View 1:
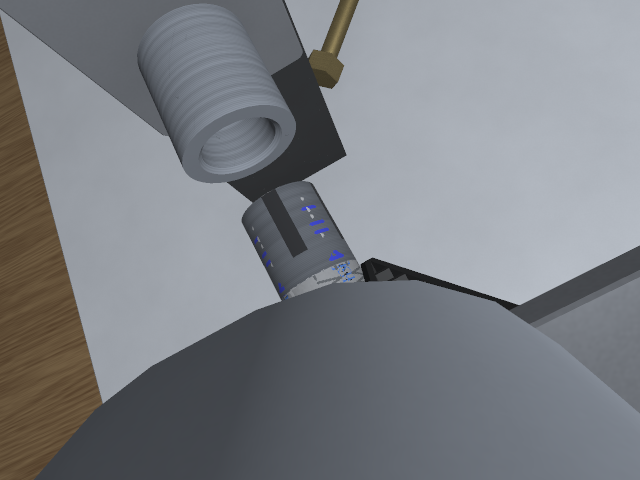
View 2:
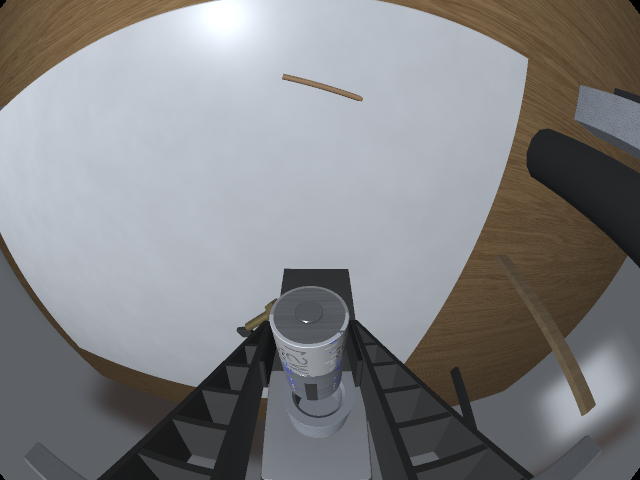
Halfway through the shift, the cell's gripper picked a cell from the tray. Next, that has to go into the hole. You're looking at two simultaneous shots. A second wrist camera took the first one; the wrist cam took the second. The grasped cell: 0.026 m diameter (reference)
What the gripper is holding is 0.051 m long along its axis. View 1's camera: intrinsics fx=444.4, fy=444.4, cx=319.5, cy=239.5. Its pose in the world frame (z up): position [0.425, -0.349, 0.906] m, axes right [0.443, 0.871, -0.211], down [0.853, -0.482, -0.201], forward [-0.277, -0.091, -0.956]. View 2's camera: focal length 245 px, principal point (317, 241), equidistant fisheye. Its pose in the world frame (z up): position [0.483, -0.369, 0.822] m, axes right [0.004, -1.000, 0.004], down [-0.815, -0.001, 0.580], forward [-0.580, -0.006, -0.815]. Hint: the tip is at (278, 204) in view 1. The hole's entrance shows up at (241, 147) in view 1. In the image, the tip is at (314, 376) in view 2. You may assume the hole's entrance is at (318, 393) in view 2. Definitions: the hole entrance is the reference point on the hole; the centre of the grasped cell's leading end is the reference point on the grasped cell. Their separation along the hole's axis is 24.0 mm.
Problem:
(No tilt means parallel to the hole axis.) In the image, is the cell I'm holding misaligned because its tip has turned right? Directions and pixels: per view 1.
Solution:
No
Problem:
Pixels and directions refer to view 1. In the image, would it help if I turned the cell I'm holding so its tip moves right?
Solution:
Yes
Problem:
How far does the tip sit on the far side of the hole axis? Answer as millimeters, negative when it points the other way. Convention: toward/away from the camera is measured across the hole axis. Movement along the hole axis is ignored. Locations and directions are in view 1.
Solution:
1
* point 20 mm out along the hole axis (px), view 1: (265, 196)
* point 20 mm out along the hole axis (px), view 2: (319, 380)
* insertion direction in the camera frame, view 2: [0.00, 0.81, 0.58]
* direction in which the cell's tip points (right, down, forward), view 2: [0.02, 0.82, 0.56]
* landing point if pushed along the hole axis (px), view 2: (314, 391)
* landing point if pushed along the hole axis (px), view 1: (248, 145)
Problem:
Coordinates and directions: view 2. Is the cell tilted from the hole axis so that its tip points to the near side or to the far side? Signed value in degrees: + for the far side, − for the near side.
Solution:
-1.1
